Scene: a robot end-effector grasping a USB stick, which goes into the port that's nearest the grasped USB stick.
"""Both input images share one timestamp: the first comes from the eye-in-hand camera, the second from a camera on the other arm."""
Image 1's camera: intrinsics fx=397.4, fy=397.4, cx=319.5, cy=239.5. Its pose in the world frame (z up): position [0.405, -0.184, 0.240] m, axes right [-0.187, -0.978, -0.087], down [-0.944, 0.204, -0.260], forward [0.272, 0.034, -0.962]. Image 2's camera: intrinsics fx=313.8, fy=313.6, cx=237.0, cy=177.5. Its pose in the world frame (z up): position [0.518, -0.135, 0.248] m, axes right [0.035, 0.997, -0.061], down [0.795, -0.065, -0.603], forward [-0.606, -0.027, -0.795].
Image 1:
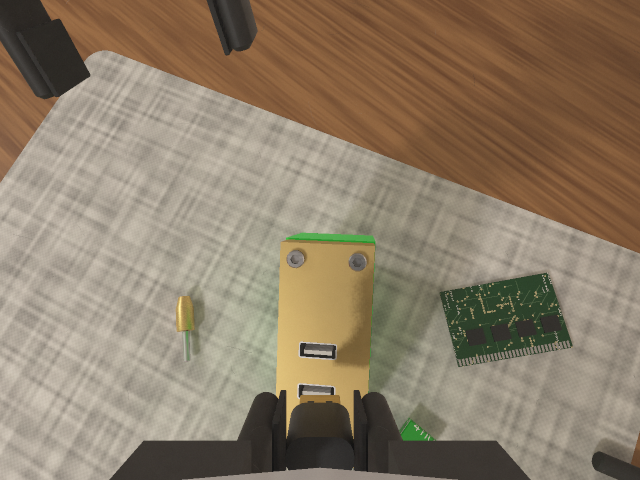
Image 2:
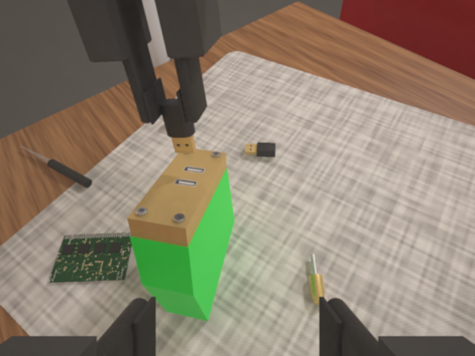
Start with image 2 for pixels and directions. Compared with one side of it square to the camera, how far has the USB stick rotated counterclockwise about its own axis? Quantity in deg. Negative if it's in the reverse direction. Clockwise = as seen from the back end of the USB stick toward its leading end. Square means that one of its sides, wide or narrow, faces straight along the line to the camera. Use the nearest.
-25

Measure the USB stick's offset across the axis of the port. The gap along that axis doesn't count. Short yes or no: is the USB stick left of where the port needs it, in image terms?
Yes

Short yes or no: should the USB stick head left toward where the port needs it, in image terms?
No

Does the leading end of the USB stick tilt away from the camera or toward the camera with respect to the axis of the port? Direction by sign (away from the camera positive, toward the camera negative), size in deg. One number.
1

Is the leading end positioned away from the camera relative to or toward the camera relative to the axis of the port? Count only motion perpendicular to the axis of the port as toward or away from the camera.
toward

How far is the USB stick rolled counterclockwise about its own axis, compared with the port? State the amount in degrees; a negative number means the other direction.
2

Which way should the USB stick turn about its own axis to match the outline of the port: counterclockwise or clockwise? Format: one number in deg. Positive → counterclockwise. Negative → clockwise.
-2

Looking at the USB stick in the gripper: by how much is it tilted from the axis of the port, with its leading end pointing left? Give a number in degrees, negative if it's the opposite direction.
-7

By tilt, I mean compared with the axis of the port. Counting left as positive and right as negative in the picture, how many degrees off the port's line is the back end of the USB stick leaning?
7°
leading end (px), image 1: (319, 402)
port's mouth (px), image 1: (316, 392)
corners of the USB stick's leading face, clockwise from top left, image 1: (300, 394), (339, 394), (339, 409), (300, 409)
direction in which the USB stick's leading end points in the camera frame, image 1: [0.00, 0.00, 1.00]
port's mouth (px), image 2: (194, 169)
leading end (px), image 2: (185, 151)
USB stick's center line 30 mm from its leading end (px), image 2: (174, 104)
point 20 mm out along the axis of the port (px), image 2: (192, 141)
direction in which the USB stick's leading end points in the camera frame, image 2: [0.10, 0.79, 0.60]
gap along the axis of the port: 15 mm
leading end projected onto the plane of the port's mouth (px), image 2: (187, 172)
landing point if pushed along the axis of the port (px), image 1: (324, 381)

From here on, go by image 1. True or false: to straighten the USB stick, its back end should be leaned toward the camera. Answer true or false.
false

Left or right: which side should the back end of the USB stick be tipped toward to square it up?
Left

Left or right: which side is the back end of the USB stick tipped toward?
Right
